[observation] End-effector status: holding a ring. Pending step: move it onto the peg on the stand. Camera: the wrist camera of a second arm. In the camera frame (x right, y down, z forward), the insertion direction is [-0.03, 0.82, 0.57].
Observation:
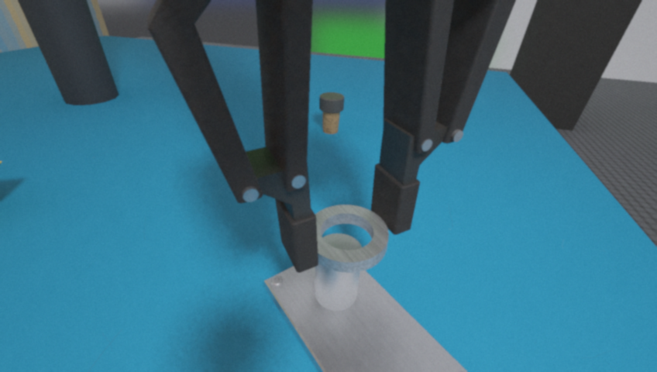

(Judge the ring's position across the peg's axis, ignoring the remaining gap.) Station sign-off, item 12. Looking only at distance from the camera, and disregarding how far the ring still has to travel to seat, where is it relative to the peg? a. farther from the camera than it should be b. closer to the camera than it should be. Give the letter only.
b
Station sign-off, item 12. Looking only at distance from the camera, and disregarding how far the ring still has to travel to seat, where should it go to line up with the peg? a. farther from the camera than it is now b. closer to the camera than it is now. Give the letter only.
a
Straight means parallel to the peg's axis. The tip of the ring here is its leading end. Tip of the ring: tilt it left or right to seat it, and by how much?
Left by 2°
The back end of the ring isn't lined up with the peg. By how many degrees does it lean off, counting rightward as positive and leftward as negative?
-2°
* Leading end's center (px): [346, 240]
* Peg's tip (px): [339, 249]
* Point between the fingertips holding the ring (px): [347, 235]
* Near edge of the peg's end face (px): [337, 267]
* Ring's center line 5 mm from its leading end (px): [346, 233]
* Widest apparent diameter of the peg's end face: 47 px
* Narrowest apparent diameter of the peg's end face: 34 px
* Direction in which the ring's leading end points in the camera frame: [0.01, 0.81, 0.58]
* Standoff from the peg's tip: 10 mm
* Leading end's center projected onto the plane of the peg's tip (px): [344, 256]
